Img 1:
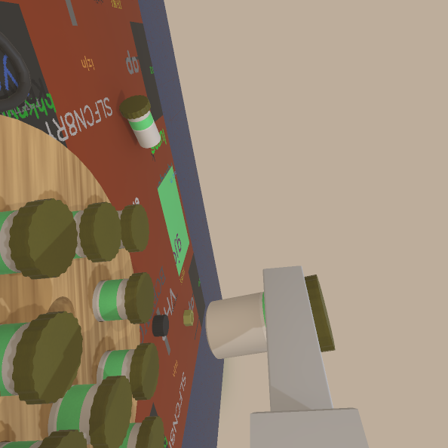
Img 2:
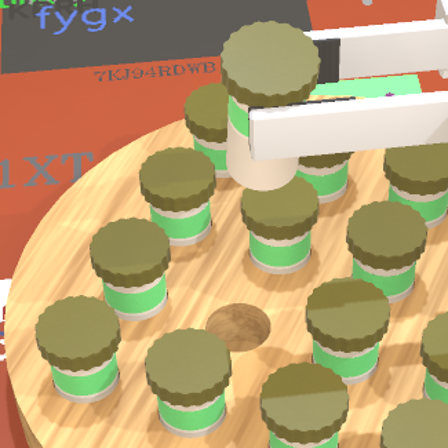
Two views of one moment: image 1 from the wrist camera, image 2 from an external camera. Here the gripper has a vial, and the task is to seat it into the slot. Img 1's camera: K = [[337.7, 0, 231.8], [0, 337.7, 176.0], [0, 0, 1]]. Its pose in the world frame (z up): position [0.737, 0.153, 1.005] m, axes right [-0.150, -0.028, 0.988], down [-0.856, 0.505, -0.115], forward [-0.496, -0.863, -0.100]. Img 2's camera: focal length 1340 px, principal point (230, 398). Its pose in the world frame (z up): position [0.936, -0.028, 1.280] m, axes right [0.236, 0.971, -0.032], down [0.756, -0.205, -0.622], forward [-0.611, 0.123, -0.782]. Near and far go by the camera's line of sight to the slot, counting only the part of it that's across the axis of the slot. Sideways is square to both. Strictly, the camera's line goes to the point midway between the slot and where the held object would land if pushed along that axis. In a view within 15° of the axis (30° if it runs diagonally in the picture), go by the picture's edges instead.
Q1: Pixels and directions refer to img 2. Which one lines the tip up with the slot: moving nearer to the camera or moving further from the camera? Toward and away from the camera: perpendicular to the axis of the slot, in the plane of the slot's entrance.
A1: Nearer

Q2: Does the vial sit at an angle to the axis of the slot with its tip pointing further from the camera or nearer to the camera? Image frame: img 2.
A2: Further

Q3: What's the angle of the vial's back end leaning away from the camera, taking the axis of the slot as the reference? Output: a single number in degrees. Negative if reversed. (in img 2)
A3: -9

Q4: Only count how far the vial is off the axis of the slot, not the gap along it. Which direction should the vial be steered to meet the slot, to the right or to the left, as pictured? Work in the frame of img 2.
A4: It should be steered to the left.

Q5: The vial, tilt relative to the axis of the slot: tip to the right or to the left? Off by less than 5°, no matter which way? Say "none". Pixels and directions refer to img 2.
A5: none

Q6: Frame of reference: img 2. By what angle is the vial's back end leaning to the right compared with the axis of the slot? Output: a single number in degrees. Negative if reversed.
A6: 3
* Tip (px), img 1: (214, 329)
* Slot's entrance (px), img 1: (60, 322)
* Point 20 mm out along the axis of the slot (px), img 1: (97, 319)
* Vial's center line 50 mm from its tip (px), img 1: (323, 311)
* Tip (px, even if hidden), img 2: (261, 163)
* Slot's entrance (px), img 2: (238, 327)
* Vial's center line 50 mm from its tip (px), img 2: (270, 60)
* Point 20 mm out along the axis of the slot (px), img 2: (236, 291)
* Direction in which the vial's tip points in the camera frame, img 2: [-0.03, 0.49, 0.87]
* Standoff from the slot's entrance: 81 mm
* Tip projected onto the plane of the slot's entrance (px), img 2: (264, 322)
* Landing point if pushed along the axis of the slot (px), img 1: (50, 341)

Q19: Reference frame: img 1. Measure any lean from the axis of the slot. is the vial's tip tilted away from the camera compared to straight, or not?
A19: yes

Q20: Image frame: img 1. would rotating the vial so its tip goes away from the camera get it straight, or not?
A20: no
